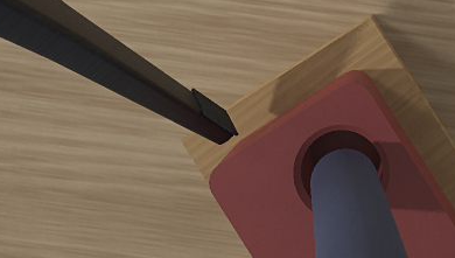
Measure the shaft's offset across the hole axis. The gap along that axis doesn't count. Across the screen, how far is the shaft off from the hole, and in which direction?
1.2 mm to the right

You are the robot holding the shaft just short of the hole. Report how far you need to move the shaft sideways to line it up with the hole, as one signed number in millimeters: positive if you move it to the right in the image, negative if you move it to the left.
-1.2 mm

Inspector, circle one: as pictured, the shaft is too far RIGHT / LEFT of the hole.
Right

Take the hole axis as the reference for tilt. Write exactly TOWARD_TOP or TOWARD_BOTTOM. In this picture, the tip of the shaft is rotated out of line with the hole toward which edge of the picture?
TOWARD_TOP

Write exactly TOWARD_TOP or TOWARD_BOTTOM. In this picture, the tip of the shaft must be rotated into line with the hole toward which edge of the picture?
TOWARD_BOTTOM

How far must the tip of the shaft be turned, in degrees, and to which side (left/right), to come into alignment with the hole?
7 degrees, right

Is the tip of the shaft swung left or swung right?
It's swung left.

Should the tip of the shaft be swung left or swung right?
It should be swung right.
